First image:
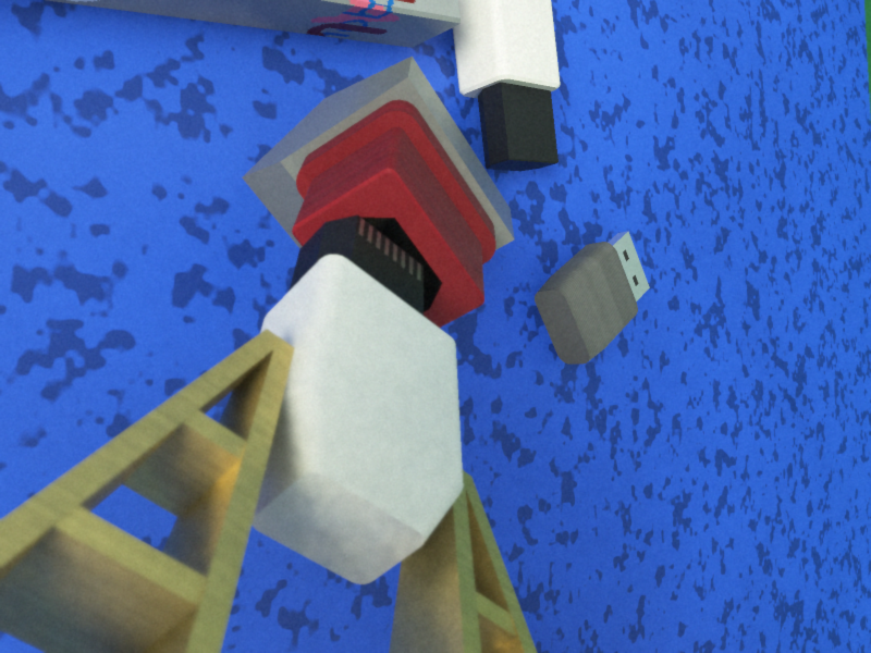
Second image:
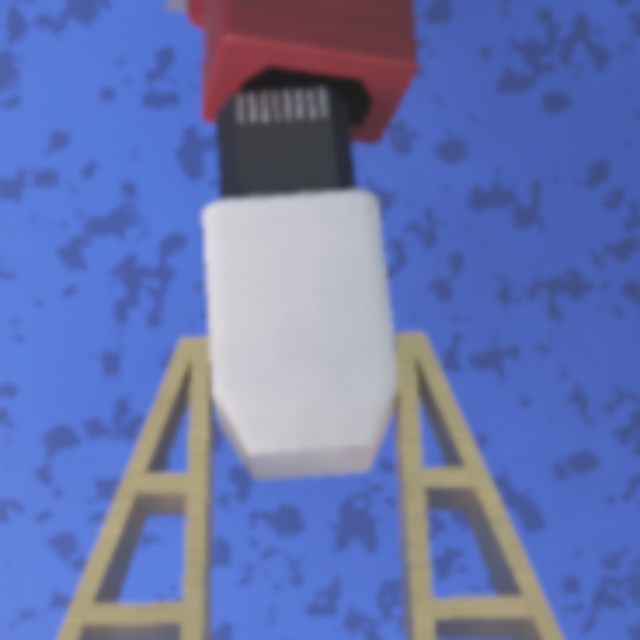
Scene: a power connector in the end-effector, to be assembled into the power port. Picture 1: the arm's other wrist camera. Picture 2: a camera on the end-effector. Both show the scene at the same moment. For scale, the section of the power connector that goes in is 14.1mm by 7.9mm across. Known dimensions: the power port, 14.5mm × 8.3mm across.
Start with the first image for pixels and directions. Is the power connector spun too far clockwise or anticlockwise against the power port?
anticlockwise
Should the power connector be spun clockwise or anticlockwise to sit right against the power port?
clockwise
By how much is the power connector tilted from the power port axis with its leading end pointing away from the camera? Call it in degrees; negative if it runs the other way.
-3
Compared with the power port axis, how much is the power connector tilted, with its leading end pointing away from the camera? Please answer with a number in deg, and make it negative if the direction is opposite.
-3
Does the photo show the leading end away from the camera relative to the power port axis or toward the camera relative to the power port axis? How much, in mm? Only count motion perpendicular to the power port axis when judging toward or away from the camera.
toward, 1.1 mm
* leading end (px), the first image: [369, 261]
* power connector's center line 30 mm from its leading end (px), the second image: [303, 367]
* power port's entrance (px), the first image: [390, 267]
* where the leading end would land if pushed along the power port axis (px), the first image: [370, 255]
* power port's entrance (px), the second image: [306, 96]
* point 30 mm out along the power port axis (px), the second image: [312, 348]
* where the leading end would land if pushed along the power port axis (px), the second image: [281, 99]
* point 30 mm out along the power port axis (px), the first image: [366, 429]
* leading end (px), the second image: [281, 110]
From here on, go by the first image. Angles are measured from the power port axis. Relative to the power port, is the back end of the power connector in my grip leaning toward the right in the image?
Yes
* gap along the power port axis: 1.6 mm
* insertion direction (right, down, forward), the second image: [-0.02, -0.91, 0.42]
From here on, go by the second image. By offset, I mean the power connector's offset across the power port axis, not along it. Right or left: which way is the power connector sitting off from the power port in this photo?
left
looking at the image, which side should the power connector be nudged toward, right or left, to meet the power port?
right
